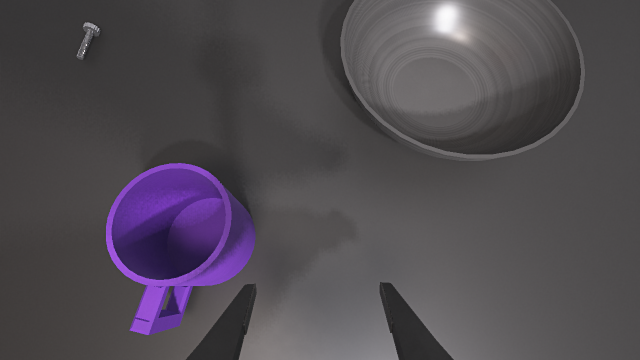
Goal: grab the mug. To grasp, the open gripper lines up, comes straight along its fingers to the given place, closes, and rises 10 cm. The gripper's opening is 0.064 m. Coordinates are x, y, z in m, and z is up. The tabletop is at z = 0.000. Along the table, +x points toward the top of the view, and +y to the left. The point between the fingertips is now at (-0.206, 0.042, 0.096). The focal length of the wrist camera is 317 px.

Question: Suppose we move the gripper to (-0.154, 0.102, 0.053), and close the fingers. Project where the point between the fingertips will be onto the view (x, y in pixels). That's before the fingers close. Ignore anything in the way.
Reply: (232, 208)

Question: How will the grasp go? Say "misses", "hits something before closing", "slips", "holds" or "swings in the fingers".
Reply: holds
